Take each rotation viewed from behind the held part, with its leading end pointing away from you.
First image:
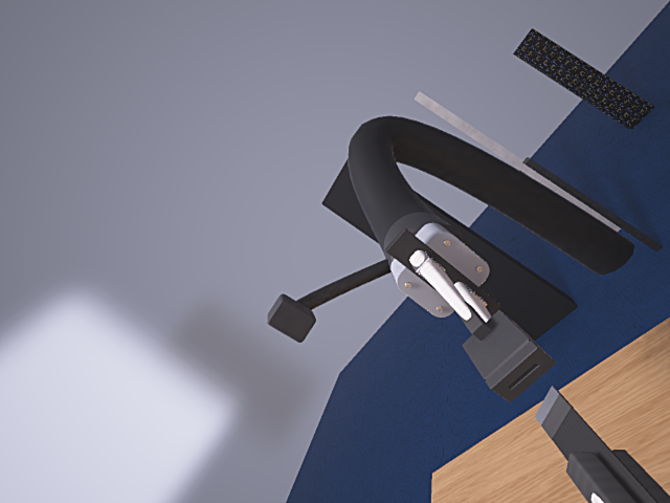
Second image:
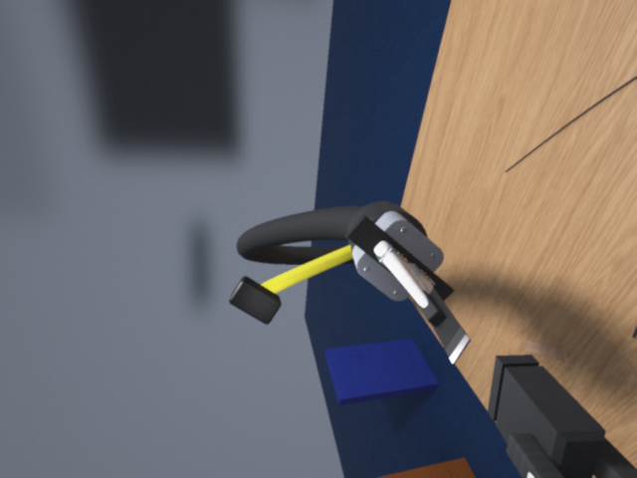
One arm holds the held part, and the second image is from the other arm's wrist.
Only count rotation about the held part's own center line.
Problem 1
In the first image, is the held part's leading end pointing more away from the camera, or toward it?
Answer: away

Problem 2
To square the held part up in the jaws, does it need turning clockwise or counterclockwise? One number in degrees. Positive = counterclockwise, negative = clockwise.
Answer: 17.0
